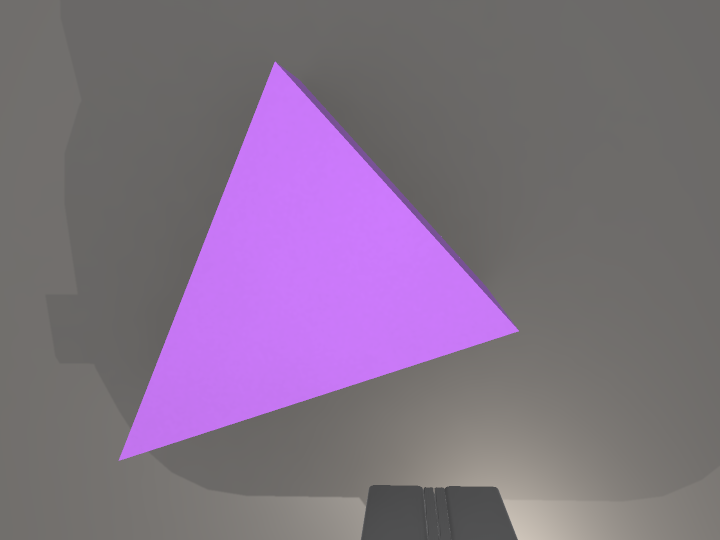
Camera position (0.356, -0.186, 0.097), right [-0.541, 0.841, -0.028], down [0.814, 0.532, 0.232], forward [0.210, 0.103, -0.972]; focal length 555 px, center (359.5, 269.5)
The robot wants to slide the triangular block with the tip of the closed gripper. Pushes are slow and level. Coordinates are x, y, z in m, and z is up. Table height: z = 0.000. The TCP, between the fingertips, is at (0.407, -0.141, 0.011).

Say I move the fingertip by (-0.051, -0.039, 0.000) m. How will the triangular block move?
It slides, and turns counterclockwise by about 60° (seen from above).

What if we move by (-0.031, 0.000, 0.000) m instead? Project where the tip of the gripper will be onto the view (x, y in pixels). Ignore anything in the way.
(539, 391)

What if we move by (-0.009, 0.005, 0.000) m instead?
(482, 506)
